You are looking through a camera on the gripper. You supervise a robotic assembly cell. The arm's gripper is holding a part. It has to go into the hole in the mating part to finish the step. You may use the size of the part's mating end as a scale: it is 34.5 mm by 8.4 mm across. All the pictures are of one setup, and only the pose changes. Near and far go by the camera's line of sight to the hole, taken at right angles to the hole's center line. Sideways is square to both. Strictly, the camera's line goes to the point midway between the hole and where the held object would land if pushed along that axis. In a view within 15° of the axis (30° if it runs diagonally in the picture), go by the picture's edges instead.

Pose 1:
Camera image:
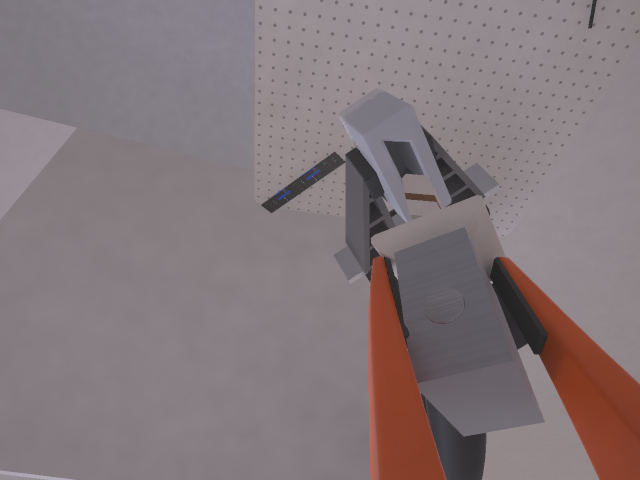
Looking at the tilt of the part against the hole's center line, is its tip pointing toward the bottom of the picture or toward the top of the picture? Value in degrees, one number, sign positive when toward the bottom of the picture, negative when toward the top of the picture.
-21
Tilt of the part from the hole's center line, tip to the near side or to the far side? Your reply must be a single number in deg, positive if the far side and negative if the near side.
1
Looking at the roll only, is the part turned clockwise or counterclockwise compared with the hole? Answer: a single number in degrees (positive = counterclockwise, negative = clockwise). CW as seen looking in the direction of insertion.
3
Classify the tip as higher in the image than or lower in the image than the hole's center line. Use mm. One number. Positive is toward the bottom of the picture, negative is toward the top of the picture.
2.7
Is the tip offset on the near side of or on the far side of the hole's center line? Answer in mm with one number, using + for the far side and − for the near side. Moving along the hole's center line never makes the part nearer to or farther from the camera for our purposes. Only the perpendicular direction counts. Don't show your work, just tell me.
6.1
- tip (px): [426, 193]
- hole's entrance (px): [411, 171]

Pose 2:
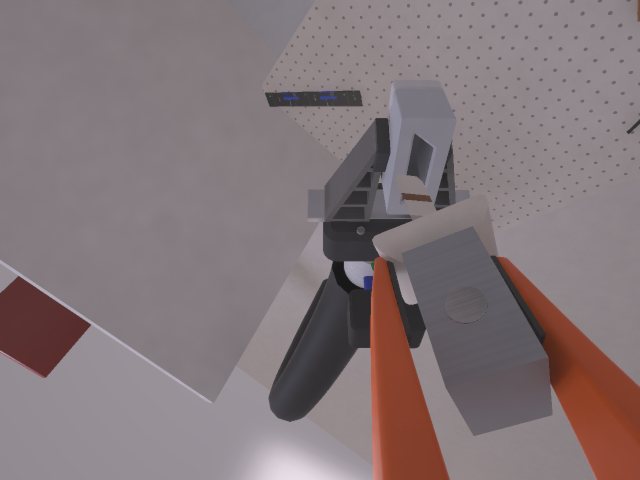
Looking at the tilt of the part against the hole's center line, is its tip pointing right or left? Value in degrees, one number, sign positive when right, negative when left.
-7
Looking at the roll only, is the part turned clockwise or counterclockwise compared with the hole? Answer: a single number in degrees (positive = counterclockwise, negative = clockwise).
25
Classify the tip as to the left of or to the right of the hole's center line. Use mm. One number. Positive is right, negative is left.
-3.9
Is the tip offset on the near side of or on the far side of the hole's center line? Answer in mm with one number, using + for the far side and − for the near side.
-3.4
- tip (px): [413, 194]
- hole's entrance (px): [418, 171]

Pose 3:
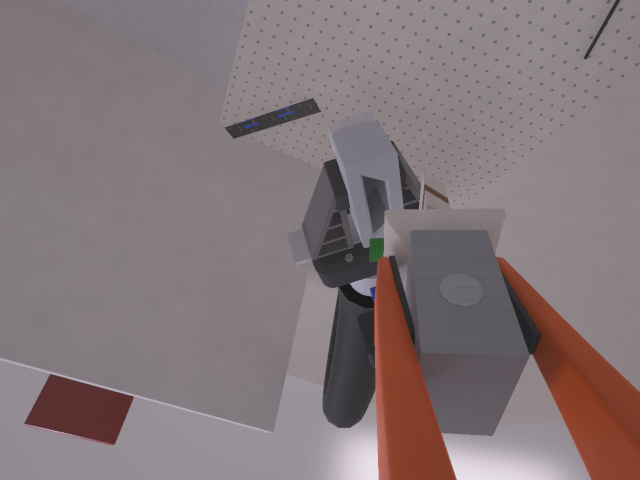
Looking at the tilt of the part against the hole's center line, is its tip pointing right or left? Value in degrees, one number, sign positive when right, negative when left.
13
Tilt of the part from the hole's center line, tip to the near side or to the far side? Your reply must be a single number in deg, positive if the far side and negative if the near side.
11
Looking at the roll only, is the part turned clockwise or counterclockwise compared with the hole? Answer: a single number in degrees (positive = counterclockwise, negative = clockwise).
-8
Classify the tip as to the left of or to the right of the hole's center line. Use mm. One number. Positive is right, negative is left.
18.7
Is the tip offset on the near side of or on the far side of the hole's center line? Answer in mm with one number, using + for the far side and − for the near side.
-2.2
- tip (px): [428, 198]
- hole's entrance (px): [378, 205]
